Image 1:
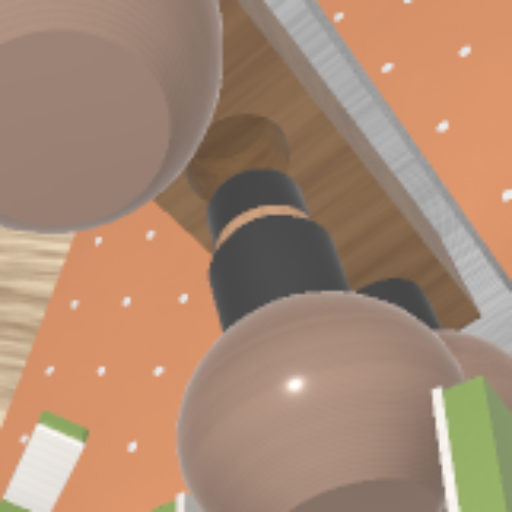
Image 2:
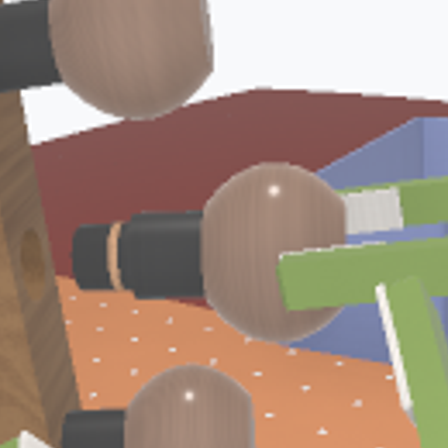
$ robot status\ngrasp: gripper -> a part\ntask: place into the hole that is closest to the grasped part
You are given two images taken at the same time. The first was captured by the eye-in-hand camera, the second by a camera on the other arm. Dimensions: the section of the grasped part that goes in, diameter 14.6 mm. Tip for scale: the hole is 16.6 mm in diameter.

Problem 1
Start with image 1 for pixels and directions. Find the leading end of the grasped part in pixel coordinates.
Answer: (253, 206)

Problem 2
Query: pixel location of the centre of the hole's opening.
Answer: (238, 162)

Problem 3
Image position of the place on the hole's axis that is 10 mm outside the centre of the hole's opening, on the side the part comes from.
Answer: (253, 203)

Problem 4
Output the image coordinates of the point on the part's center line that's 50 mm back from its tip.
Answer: (339, 485)

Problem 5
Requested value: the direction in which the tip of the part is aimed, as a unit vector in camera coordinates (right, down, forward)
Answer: [-0.21, -0.84, 0.51]

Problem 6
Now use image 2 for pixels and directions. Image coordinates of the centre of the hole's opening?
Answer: (33, 264)

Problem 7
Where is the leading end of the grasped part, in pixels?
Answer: (81, 258)

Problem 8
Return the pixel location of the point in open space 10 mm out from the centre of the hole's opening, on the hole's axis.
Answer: (77, 260)

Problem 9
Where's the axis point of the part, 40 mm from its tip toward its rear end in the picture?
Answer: (267, 253)

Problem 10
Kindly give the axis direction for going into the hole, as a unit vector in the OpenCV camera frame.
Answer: [-0.98, 0.05, 0.20]

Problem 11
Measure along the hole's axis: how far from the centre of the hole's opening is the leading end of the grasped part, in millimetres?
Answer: 11 mm

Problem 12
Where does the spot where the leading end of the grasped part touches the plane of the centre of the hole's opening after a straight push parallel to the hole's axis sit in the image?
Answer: (33, 263)

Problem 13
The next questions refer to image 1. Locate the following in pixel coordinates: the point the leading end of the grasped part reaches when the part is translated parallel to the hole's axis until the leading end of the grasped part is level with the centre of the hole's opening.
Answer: (236, 161)

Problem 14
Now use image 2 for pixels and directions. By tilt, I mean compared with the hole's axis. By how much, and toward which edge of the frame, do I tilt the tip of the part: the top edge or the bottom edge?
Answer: 3° toward the bottom edge

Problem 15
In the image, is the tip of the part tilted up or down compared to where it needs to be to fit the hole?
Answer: up

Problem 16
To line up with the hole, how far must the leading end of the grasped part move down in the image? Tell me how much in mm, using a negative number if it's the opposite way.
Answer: 0

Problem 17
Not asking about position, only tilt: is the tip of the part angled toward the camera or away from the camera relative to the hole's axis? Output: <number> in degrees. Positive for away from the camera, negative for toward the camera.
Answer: 3

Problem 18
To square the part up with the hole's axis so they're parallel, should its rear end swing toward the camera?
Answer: no

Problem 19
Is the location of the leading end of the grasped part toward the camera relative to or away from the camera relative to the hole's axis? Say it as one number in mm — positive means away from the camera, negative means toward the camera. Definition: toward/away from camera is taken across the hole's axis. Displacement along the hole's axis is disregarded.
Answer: 0

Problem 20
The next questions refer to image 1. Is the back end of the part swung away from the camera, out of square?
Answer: Yes

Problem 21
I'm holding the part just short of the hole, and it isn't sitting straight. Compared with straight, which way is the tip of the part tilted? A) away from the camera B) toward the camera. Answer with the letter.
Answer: B
